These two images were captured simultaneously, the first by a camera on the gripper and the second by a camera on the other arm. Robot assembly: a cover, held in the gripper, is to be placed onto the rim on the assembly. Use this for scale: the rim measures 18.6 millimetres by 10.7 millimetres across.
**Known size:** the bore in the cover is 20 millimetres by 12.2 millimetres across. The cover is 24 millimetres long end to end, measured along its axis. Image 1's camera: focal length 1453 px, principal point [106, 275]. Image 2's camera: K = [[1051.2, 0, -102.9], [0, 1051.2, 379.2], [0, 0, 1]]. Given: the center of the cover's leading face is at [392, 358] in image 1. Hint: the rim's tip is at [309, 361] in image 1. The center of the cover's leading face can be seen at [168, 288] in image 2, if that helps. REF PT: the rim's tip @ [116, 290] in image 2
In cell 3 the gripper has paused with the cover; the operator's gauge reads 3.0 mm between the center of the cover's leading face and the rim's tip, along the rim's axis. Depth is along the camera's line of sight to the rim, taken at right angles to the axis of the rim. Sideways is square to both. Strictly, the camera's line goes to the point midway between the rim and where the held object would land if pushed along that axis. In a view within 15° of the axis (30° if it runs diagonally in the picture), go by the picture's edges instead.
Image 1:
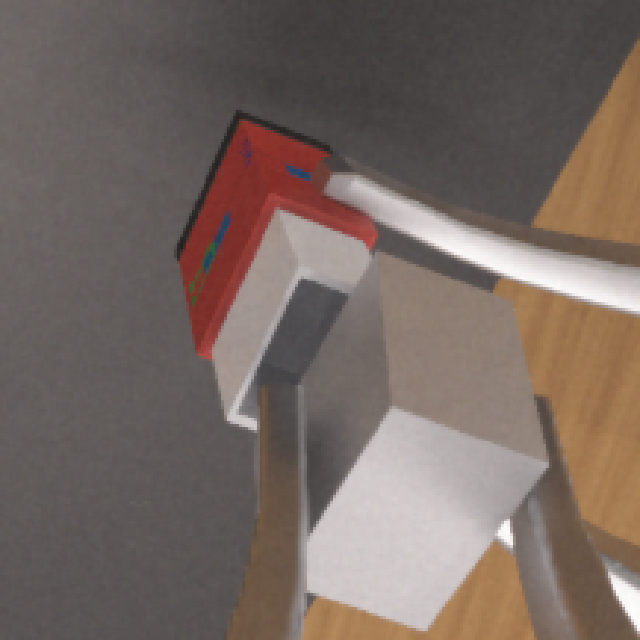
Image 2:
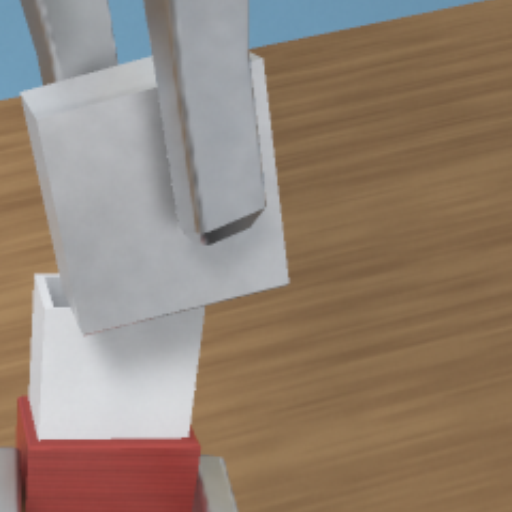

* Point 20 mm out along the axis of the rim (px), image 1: [342, 454]
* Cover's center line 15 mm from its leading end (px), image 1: [402, 455]
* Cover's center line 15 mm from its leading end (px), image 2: [147, 161]
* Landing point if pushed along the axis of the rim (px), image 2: [166, 312]
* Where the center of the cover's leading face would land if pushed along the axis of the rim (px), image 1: [386, 346]
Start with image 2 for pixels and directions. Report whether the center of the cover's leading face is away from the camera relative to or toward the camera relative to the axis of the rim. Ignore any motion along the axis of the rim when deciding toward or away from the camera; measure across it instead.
Toward
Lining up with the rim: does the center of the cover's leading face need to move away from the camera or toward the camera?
Away
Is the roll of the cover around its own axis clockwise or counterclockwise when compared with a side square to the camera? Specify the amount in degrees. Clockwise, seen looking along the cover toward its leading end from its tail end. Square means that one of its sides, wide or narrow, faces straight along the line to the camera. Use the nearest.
Counterclockwise, 10 degrees
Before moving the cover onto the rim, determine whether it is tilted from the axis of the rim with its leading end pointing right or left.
Right
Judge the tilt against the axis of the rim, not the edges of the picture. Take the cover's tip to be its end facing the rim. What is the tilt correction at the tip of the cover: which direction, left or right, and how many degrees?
Left, 14°
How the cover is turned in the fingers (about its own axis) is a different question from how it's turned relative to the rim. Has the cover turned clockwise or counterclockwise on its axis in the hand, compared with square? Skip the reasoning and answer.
Clockwise
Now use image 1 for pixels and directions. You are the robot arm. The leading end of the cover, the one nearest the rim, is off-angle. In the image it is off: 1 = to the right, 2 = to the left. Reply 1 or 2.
1
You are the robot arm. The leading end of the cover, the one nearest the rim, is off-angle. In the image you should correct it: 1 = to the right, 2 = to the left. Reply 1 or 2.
2
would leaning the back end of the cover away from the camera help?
no
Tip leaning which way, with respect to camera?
Toward the camera.
